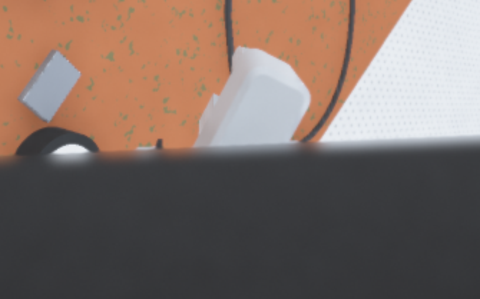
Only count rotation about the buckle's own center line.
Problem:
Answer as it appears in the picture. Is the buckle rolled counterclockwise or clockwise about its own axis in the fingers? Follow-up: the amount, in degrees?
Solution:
Clockwise, 30°
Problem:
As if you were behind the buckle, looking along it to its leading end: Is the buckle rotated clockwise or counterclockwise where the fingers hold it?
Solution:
Clockwise
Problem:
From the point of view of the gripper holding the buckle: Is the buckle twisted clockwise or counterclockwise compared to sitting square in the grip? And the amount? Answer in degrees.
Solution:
Clockwise, 30°
